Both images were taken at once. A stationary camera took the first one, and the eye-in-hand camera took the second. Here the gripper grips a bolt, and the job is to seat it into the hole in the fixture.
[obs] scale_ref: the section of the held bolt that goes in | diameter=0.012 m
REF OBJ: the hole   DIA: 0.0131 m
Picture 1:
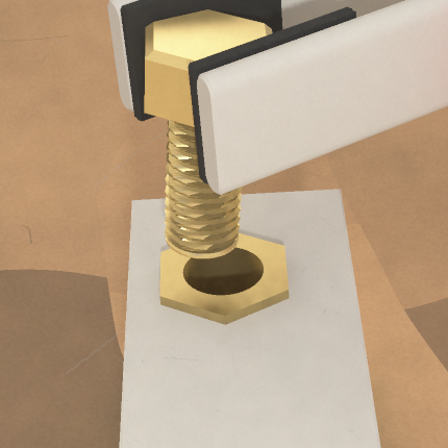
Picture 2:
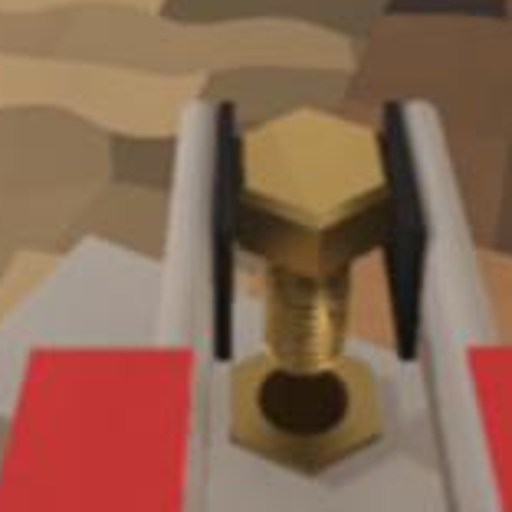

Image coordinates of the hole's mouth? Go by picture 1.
(223, 270)
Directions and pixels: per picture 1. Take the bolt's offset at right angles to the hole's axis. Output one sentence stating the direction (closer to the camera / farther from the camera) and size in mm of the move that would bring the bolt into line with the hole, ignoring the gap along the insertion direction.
Move it 1.4 mm farther from the camera.
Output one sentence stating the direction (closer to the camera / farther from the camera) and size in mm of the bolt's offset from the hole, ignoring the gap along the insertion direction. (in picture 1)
The bolt is 1.4 mm closer to the camera.
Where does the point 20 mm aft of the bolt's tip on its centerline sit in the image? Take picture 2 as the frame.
(308, 243)
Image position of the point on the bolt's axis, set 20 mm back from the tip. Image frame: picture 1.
(206, 128)
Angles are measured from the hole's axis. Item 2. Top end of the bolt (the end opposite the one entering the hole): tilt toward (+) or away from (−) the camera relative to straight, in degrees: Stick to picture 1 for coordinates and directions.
-3°
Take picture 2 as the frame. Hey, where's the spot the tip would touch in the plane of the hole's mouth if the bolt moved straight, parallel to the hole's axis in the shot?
(303, 378)
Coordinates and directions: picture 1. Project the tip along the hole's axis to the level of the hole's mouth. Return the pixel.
(204, 276)
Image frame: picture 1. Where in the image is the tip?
(201, 240)
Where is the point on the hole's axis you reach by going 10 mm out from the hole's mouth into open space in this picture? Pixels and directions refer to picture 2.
(304, 346)
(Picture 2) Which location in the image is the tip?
(304, 341)
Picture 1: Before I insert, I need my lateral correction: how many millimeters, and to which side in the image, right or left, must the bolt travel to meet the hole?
3.2 mm, right
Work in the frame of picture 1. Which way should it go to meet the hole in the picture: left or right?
Right
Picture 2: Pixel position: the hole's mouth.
(303, 397)
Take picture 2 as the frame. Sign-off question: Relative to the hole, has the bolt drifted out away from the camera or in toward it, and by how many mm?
Out away from the camera, 3.5 mm
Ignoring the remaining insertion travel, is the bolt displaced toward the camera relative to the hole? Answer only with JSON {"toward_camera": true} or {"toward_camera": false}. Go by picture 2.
{"toward_camera": false}
